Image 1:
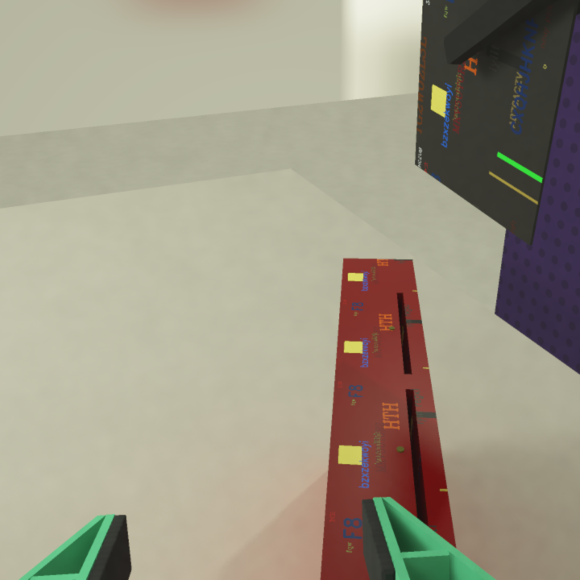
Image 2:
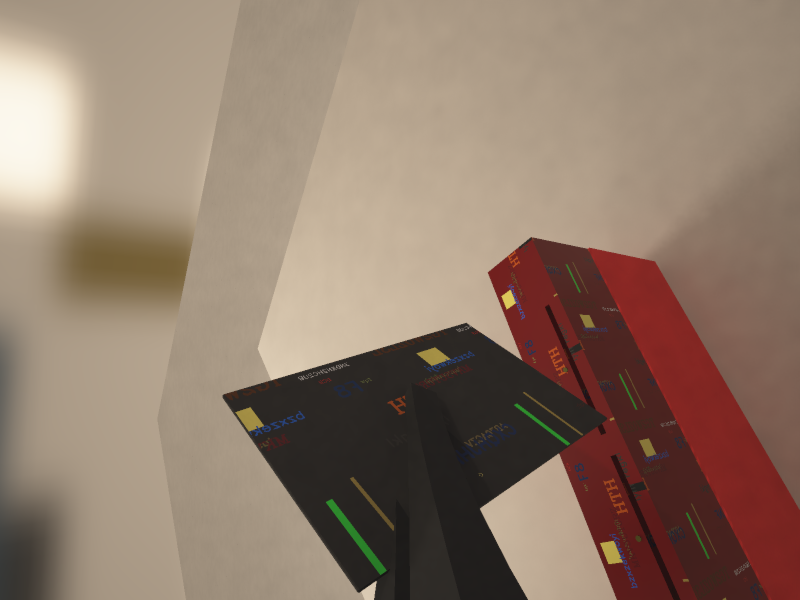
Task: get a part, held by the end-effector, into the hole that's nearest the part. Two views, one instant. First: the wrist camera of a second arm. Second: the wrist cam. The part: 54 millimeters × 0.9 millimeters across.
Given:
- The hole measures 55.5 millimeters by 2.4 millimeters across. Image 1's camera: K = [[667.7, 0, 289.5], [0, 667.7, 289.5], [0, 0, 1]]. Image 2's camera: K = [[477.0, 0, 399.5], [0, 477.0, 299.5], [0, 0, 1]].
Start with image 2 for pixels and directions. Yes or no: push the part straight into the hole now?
No. Swing the part's rear end 13° toward the top of the picture and 3° to the far side, pivoting on its tip. Roll it 32° clockwise, as seen from its rear end. Move the part 0.001 m toward the bottom of the picture and 0.017 m to the far side. Then slide it straight in.
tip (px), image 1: (468, 201)
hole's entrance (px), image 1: (403, 329)
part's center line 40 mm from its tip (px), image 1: (482, 73)
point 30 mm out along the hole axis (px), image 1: (408, 249)
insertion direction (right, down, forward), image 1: [0.02, 0.89, 0.45]
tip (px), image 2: (528, 365)
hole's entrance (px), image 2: (573, 365)
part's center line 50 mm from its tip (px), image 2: (412, 417)
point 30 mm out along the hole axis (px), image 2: (524, 367)
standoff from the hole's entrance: 0.049 m
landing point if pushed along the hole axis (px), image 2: (614, 362)
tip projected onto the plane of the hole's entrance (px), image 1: (453, 339)
